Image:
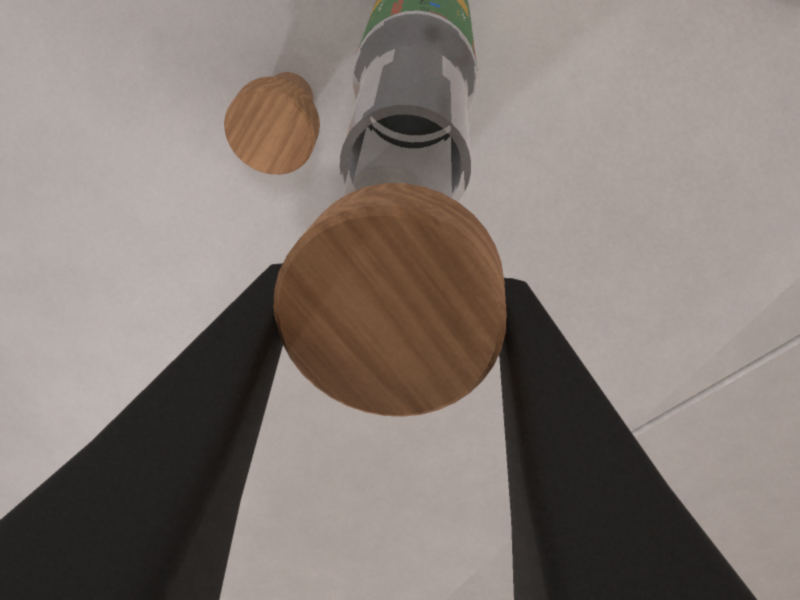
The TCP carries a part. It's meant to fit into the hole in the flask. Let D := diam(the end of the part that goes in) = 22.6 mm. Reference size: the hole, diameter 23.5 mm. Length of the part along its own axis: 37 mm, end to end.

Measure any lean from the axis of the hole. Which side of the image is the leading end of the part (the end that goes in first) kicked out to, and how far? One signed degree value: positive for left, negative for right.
-5°
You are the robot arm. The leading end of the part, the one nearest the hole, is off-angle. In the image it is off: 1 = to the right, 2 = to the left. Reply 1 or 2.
1
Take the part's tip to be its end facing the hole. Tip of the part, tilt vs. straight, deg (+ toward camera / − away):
-14°
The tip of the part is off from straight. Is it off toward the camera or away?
away
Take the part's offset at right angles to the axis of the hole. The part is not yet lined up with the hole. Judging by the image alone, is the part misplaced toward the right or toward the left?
Toward the right
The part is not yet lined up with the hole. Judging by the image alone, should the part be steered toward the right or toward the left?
Toward the left
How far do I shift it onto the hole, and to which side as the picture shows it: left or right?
3.3 mm to the left
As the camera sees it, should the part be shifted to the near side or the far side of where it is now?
the near side
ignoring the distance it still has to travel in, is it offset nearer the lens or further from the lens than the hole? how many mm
further from the lens, 4.4 mm
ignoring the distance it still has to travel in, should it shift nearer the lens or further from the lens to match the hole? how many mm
nearer the lens, 4.4 mm
